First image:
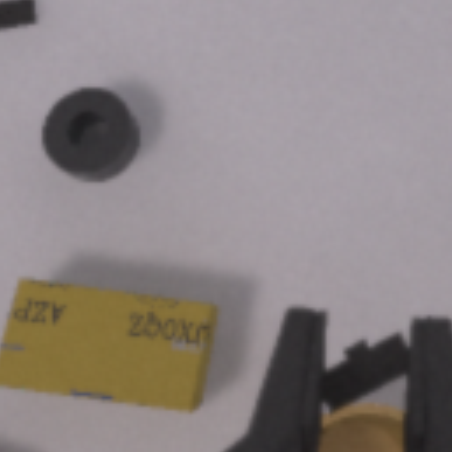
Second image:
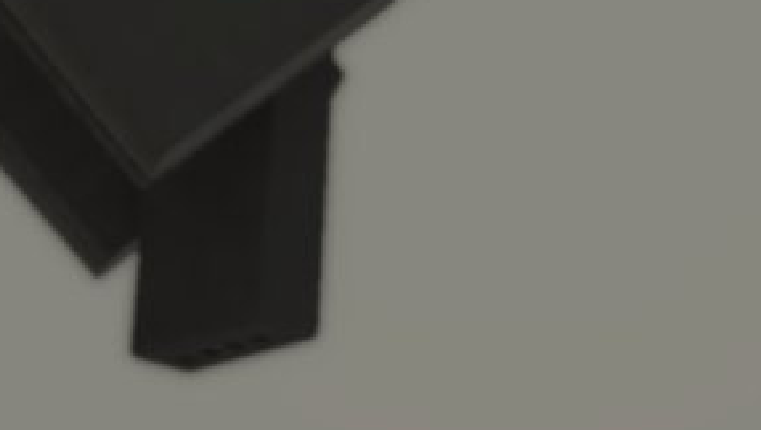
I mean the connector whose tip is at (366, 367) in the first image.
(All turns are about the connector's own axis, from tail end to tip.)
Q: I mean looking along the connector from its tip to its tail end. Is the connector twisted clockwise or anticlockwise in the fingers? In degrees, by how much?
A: 29° clockwise
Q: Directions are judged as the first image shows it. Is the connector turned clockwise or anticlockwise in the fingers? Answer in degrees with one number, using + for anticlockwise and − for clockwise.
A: 29
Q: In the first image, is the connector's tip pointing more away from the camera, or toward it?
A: away
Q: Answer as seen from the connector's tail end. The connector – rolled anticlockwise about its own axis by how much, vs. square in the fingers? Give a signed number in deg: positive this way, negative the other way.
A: 29
